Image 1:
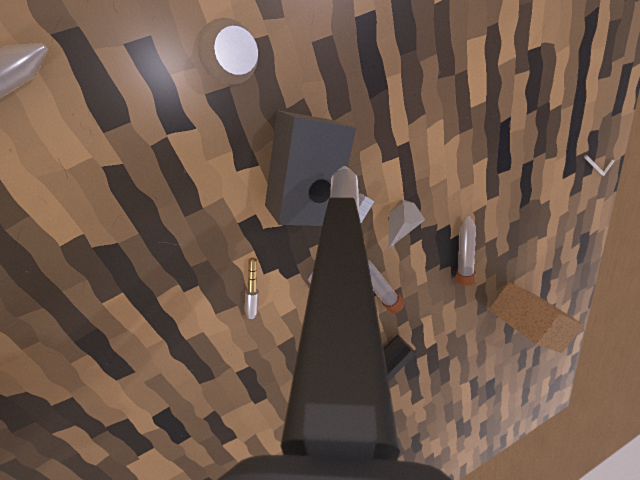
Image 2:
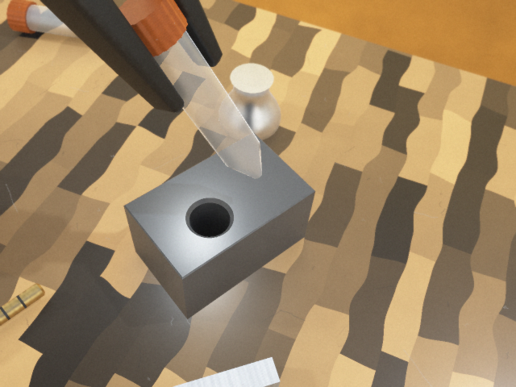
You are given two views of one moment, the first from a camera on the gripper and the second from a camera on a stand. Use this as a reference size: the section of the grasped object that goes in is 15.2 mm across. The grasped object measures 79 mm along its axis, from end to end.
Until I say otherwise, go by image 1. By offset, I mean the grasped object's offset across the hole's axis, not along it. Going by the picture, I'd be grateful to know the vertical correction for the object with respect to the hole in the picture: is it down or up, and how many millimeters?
Down, 19.1 mm
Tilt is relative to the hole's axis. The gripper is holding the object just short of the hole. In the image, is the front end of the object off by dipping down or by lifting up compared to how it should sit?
up
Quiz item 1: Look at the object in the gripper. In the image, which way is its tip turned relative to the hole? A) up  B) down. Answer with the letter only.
A
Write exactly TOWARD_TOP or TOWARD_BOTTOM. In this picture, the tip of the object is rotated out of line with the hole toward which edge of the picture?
TOWARD_TOP
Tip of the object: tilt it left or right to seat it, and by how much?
Left by 24°
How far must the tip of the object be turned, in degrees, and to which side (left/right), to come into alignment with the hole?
24 degrees, left
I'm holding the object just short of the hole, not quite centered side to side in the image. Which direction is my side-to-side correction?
Leftward.
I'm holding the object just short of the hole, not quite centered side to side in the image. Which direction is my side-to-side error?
Rightward.
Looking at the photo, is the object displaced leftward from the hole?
No
